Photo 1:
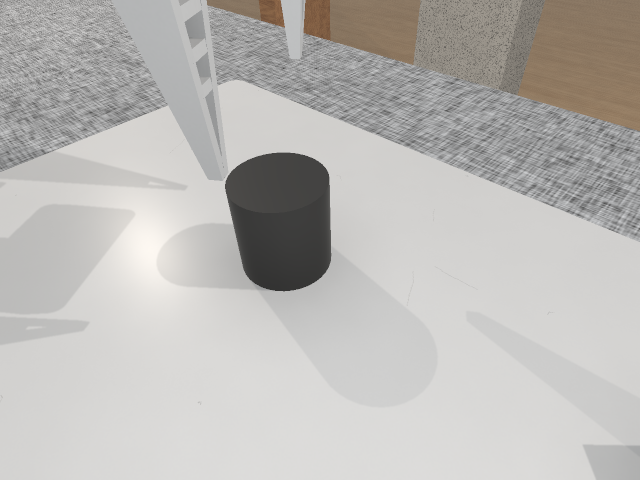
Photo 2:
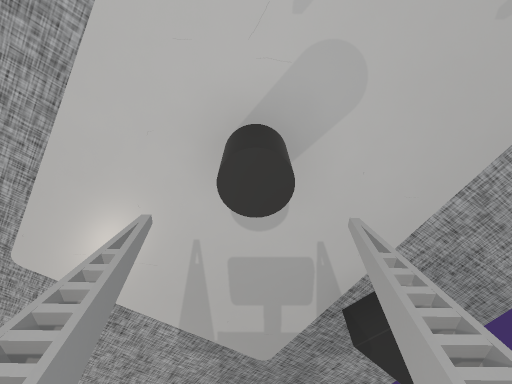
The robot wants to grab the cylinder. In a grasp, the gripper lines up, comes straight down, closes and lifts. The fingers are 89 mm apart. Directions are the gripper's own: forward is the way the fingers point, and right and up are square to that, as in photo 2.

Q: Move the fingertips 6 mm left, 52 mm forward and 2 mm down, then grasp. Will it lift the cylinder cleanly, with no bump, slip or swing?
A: Yes.

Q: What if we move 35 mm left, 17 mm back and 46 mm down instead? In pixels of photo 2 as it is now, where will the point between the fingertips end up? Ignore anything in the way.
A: (176, 319)

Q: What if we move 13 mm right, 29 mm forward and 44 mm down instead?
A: (271, 254)
